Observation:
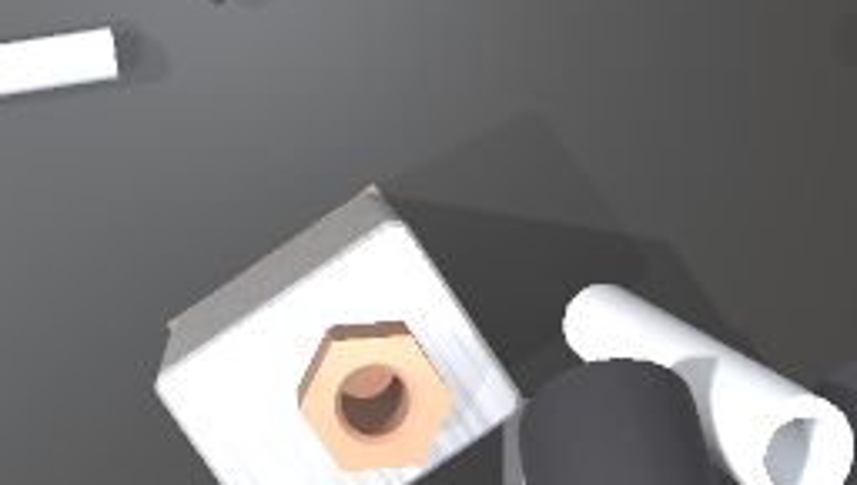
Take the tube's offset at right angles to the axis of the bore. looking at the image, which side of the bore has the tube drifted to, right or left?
right

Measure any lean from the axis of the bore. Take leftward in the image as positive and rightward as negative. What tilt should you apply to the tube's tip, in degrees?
-2°

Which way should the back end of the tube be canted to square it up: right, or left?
It should be canted left.

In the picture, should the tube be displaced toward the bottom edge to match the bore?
Yes
